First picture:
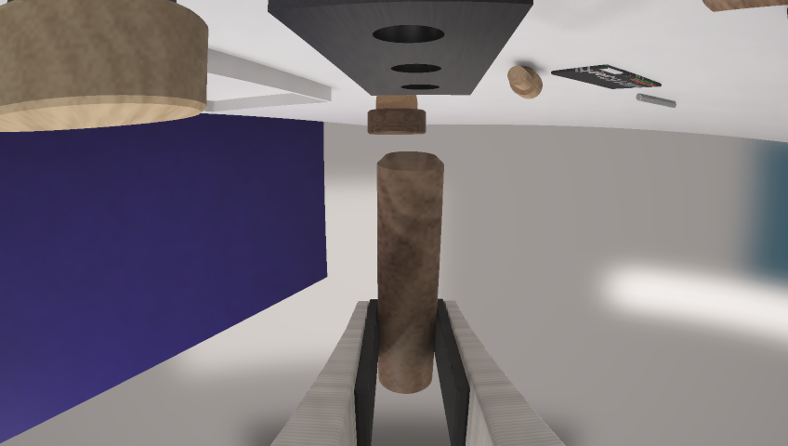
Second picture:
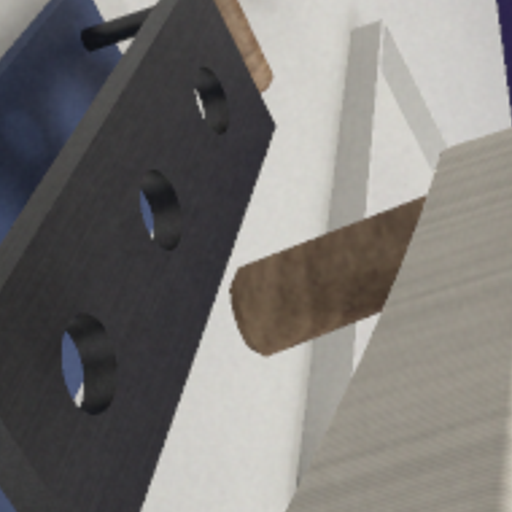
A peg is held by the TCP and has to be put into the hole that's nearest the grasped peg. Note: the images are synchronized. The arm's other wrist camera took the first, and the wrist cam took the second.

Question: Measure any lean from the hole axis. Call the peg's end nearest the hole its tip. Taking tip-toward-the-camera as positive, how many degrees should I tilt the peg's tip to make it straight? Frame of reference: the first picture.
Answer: -10 degrees
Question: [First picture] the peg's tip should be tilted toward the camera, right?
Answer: no
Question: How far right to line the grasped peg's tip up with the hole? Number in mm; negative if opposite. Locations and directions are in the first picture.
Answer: -0.3
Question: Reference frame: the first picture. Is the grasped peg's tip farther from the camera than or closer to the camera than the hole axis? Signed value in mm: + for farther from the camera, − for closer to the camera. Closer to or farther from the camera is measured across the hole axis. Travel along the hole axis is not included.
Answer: -0.2
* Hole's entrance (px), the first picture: (408, 34)
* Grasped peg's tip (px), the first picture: (410, 155)
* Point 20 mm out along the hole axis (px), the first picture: (409, 139)
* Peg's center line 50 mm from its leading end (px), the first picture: (405, 372)
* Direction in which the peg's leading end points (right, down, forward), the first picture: [0.01, -0.94, -0.34]
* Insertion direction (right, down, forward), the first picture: [0.00, -0.99, -0.17]
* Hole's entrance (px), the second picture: (90, 363)
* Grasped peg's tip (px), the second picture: (243, 315)
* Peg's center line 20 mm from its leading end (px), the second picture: (383, 261)
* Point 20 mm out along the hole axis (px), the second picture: (223, 322)
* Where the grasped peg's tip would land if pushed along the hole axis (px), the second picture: (88, 362)
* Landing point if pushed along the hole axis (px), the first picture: (410, 34)
